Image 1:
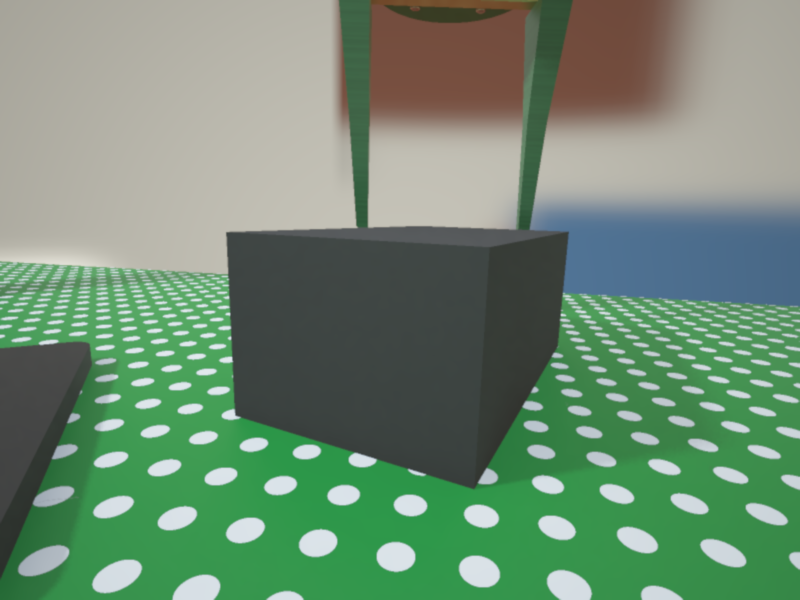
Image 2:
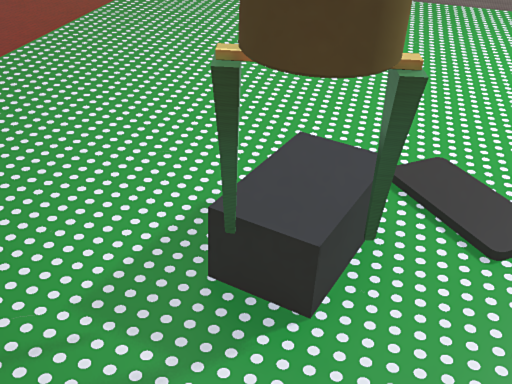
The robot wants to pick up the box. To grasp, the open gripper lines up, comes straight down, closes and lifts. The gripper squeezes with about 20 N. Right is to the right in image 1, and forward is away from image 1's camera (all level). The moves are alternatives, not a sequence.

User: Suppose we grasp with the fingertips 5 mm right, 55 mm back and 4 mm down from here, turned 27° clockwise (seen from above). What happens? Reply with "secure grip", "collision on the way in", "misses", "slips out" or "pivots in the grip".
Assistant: collision on the way in

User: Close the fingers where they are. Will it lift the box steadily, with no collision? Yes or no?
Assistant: No
